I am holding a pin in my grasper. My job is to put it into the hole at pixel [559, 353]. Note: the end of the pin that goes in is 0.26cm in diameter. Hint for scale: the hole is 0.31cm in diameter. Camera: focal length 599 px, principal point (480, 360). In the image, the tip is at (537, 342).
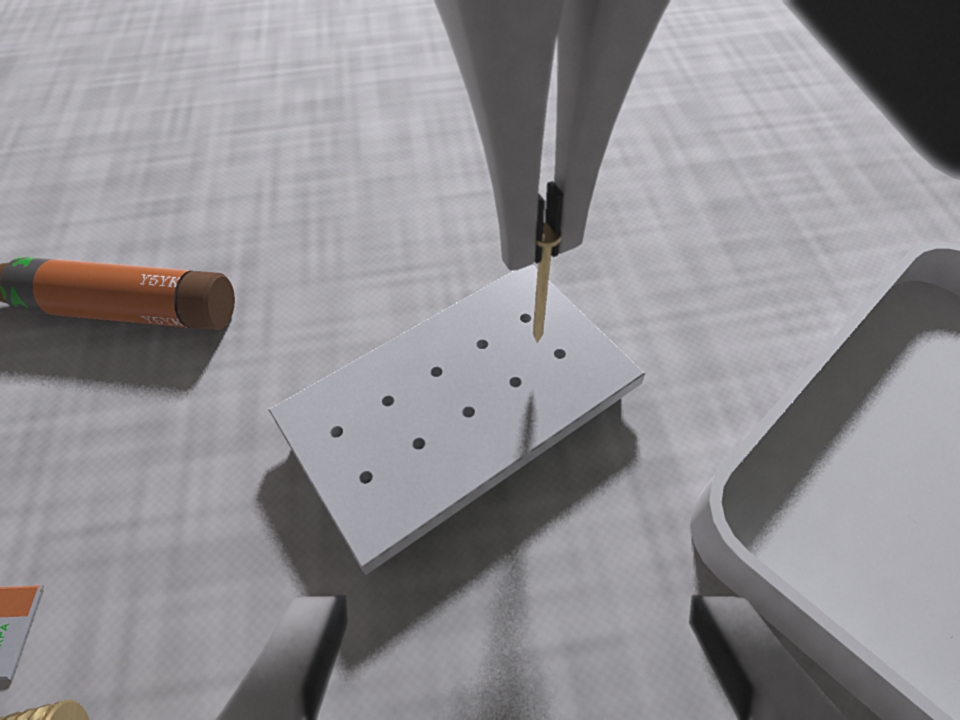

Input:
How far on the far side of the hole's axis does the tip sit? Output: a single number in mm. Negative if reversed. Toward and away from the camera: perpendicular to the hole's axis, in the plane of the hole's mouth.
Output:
-2.1

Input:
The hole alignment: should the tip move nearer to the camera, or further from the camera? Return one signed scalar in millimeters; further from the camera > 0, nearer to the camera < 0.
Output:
2.1

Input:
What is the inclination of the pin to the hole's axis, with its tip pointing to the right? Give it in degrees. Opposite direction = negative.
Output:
0.0

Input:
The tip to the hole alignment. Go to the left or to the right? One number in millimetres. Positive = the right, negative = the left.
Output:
6.0

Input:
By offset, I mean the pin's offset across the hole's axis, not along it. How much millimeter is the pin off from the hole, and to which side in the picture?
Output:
6.0 mm to the left
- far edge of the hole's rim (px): (560, 348)
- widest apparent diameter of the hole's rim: 12 px
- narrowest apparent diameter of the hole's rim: 10 px
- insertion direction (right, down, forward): [0.03, 0.55, 0.84]
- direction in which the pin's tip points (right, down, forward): [0.03, 0.55, 0.84]
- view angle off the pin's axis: 35.1°
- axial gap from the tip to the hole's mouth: 7.0 mm
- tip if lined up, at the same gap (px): (562, 338)
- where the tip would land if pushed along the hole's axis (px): (535, 357)
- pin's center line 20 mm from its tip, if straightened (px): (541, 290)
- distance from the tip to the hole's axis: 6.4 mm
